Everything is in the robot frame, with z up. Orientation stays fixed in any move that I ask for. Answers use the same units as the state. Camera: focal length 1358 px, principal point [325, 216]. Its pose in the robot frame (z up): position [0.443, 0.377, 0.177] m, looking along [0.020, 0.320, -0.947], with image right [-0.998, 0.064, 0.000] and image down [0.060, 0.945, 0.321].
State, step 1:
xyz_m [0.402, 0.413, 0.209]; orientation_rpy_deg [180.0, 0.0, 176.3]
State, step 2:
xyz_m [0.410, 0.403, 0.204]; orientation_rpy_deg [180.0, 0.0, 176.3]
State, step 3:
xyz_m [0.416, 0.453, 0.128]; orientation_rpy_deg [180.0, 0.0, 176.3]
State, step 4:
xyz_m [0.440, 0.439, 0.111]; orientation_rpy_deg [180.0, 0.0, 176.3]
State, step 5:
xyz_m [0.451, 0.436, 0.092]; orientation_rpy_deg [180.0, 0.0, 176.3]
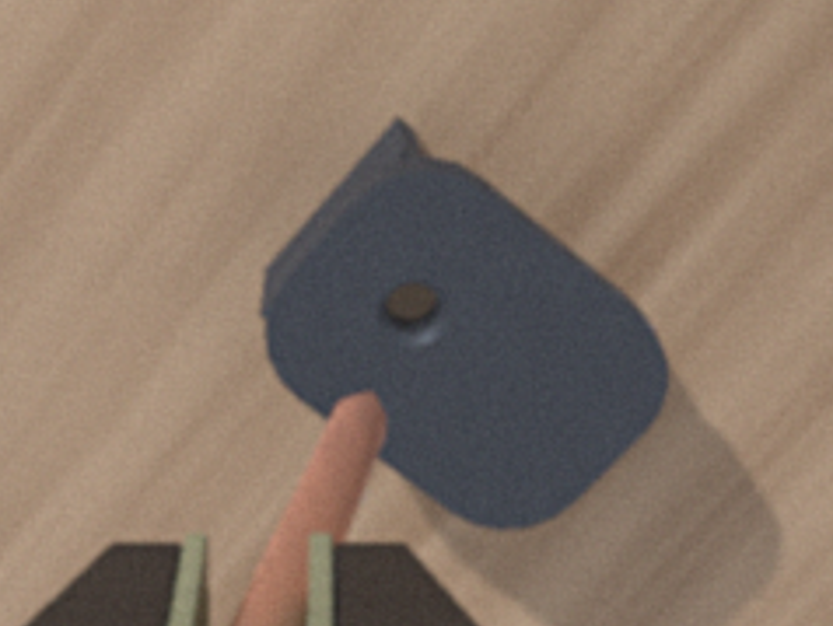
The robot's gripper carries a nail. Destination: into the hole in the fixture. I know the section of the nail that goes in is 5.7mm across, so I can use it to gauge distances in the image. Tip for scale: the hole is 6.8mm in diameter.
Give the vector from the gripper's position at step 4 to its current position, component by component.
[0.011, -0.003, -0.019]
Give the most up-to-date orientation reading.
[180.0, 0.0, 176.3]
